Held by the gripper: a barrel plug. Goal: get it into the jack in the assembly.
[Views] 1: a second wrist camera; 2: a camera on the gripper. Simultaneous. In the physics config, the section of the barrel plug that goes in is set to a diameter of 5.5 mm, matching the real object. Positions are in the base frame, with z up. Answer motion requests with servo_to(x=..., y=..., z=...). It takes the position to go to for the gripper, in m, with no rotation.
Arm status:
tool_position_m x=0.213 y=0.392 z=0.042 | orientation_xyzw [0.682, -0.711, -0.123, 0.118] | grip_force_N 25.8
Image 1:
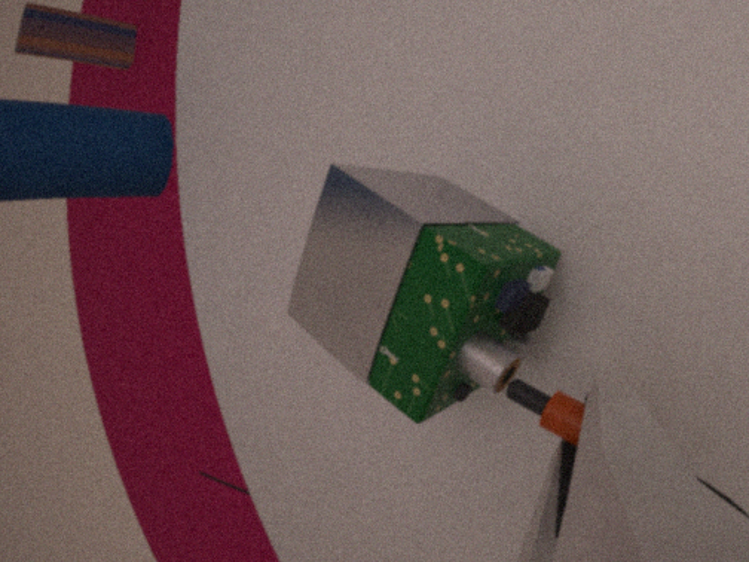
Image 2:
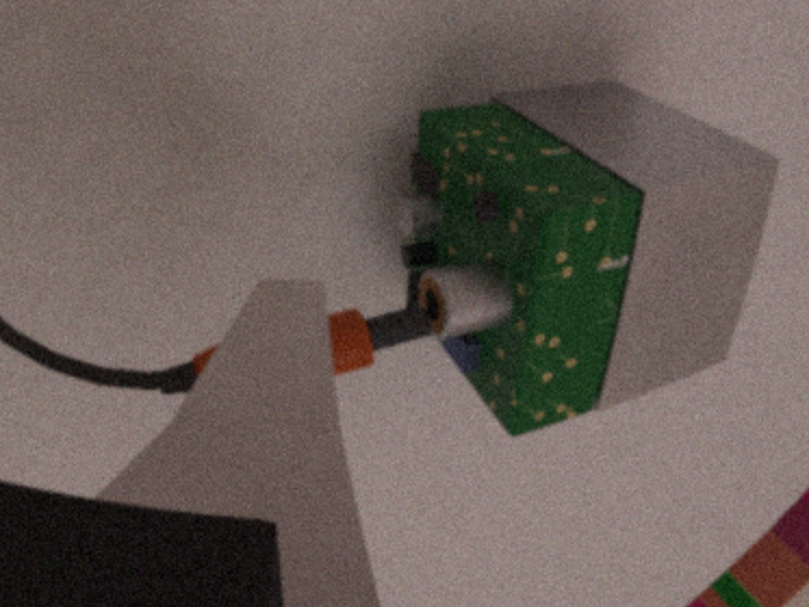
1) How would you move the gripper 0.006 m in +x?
servo_to(x=0.219, y=0.392, z=0.042)
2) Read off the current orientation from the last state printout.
[0.682, -0.711, -0.123, 0.118]
